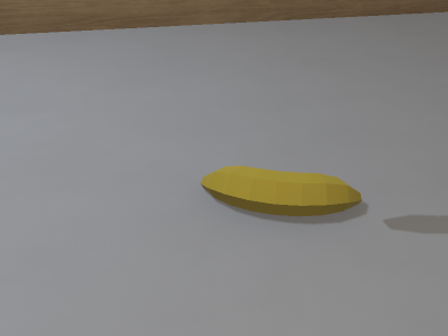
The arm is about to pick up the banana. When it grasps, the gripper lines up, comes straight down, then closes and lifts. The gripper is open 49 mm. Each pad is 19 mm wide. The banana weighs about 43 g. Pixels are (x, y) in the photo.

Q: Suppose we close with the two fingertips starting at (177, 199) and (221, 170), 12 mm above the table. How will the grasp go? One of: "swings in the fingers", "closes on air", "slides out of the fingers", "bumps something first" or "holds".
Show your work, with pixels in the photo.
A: Way in: clear.
The fingers overlap it by 9 mm from their tips.
They meet a corner or a slope.
That's too steep for friction to hold.
Answer: slides out of the fingers
